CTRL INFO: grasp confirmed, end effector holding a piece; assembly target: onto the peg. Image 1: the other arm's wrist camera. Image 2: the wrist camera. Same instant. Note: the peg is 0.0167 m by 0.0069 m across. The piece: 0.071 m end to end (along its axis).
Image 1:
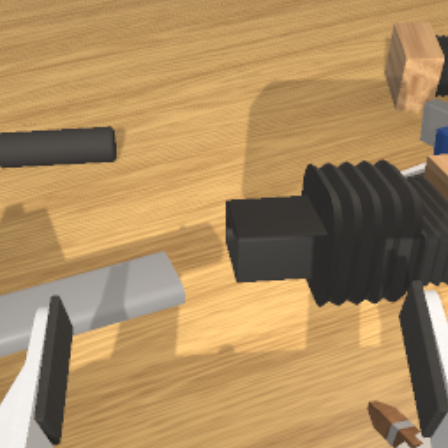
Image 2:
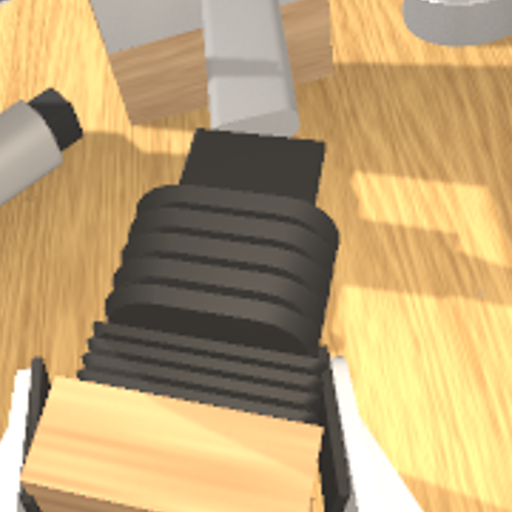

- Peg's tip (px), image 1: (173, 276)
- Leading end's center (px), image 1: (231, 240)
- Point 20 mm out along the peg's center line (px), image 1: (245, 256)
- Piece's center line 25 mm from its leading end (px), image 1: (329, 234)
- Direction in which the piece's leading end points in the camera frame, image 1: [-1.00, 0.06, -0.02]
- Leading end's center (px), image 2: (257, 160)
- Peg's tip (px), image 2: (255, 131)
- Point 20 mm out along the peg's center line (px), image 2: (264, 205)
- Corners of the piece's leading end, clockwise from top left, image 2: (195, 126), (327, 140), (318, 192), (196, 178)
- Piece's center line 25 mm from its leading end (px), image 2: (228, 274)
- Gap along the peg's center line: 15.8 mm
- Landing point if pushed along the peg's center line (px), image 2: (250, 102)
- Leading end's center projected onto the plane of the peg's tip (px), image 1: (172, 256)
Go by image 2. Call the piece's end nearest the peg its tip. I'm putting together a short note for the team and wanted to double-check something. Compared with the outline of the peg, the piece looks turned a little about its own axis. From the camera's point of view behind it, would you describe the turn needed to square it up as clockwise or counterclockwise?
Counterclockwise
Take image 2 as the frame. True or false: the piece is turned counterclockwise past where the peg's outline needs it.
False
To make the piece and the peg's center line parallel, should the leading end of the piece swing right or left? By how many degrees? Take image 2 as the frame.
Left, 16°
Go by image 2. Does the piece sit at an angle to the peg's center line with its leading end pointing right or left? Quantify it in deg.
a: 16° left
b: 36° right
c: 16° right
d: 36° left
c
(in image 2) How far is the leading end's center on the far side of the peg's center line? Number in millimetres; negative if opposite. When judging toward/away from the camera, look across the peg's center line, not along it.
-6.7
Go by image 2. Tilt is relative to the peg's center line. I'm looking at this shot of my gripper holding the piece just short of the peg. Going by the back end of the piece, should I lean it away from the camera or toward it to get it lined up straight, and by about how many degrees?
Toward the camera, 2°
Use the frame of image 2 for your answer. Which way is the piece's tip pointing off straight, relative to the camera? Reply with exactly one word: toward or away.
toward
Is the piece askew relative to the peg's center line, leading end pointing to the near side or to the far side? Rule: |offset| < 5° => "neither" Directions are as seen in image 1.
Far side
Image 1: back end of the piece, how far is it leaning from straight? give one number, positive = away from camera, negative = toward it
-11°
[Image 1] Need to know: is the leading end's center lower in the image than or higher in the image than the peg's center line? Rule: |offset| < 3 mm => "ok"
Higher
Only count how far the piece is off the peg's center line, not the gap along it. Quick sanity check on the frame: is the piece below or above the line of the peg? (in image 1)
Above
